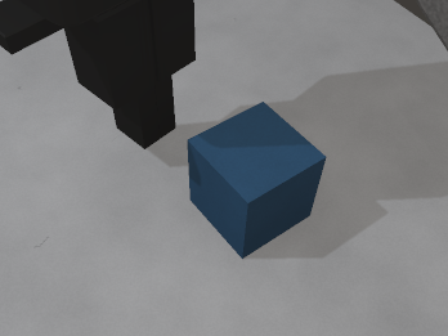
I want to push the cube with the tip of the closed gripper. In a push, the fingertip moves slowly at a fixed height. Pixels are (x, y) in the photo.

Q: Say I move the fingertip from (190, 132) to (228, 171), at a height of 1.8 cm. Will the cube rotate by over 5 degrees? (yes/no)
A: yes
